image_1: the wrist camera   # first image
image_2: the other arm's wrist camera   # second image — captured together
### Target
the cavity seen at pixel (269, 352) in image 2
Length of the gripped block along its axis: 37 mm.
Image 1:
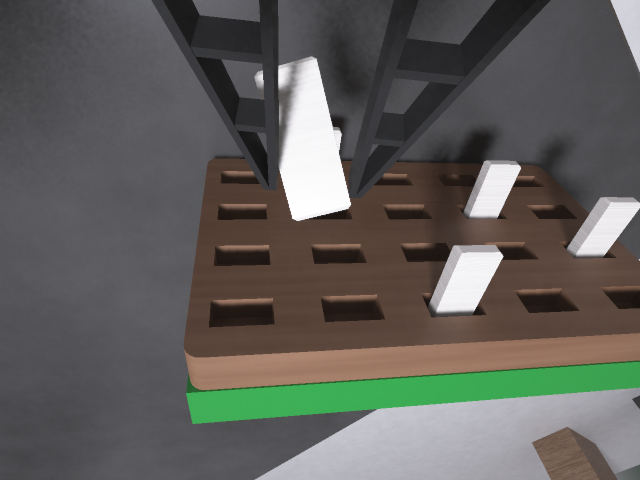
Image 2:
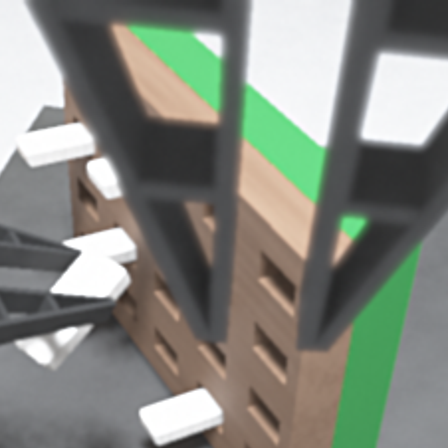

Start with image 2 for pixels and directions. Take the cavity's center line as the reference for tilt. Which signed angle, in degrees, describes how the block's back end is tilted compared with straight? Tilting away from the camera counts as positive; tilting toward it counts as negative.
+8°

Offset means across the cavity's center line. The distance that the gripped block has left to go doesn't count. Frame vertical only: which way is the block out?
Toward the top

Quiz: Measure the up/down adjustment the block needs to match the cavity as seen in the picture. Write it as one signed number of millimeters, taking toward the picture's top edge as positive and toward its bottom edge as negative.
-41.5 mm

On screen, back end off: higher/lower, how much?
Lower, 32°

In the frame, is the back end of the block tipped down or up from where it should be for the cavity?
down

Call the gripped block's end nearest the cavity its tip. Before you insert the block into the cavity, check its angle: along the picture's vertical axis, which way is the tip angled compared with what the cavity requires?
Up

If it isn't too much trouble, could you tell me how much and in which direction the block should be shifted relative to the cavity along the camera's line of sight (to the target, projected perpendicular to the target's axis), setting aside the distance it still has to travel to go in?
7.4 mm away from the camera

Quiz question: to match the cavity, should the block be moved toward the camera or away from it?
Away from it
